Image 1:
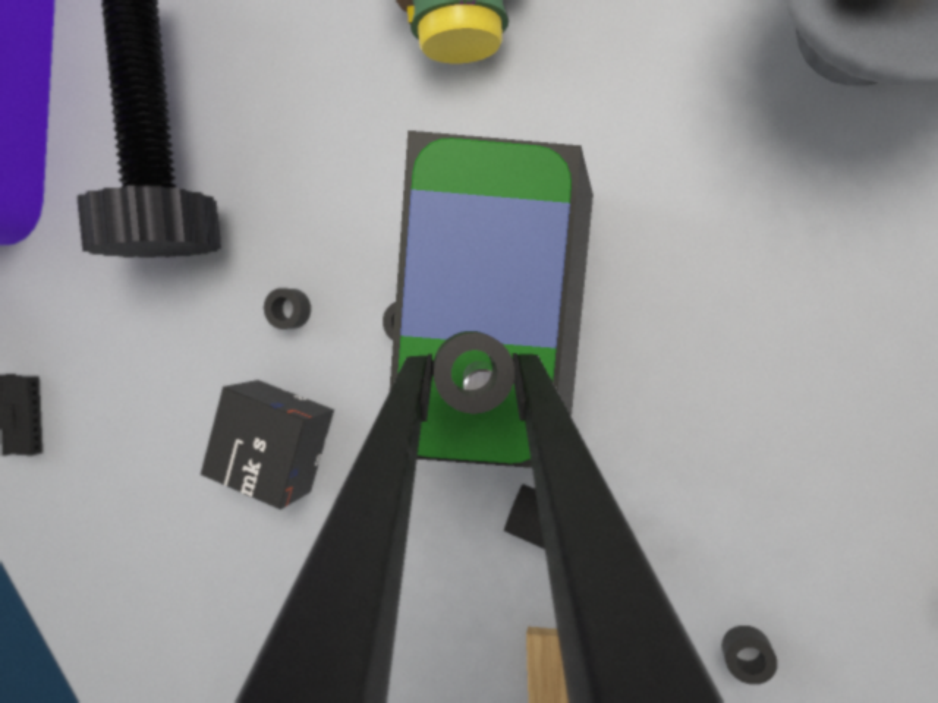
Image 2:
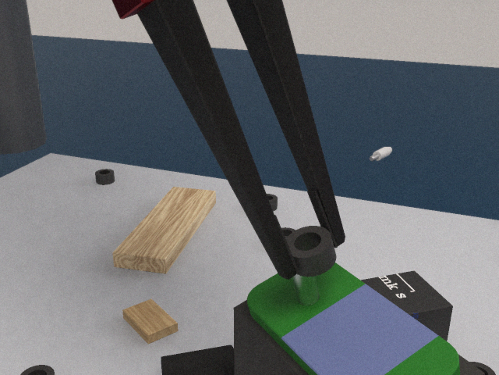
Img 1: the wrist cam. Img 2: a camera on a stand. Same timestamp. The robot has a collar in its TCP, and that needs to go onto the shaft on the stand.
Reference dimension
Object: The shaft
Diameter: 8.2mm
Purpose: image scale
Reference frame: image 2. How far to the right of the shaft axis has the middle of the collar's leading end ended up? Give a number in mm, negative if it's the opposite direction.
4.6
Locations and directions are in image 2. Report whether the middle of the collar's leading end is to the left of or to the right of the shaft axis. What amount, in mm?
Right, 4.6 mm
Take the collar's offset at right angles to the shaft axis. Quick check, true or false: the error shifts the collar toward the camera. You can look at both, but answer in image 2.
True
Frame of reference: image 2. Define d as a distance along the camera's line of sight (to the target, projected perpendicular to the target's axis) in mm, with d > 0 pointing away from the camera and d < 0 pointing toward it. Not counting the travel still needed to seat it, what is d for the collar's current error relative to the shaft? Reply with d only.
-2.2
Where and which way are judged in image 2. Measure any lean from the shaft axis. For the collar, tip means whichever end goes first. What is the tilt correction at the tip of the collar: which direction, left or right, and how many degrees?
Left, 3°
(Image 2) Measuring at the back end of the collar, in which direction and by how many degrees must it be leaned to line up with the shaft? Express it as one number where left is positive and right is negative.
-3°
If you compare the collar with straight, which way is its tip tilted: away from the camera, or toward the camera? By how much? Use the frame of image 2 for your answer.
Away from the camera, 3 degrees
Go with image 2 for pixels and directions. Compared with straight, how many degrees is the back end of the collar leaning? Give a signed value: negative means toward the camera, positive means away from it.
-3°
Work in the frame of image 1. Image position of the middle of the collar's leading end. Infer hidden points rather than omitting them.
[470, 368]
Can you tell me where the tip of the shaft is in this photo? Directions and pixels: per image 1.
[482, 387]
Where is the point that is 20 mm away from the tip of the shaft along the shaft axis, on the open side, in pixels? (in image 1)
[486, 403]
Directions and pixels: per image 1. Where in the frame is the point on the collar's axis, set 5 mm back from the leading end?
[472, 371]
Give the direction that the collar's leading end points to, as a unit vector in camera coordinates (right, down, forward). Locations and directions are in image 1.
[-0.09, -0.08, 0.99]
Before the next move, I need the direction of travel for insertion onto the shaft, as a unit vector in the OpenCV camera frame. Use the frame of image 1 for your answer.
[-0.02, -0.09, 1.00]
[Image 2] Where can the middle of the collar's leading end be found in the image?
[313, 260]
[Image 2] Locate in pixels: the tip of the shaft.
[299, 261]
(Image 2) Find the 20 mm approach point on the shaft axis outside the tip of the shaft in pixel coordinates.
[289, 215]
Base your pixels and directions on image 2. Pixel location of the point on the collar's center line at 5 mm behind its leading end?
[310, 249]
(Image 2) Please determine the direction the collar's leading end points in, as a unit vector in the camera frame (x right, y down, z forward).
[0.28, 0.80, 0.54]
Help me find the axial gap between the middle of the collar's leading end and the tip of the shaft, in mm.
0.7 mm
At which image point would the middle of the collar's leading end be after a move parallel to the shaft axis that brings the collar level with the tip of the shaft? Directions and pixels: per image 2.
[313, 262]
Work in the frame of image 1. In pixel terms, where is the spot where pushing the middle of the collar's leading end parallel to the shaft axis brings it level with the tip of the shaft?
[470, 368]
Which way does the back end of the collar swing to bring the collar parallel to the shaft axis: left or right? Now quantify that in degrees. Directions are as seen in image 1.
Left, 4°
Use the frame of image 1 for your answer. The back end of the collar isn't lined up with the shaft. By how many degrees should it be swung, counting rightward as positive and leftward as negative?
-4°
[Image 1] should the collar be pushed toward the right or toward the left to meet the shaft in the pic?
toward the right
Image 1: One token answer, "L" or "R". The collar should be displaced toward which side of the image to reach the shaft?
R
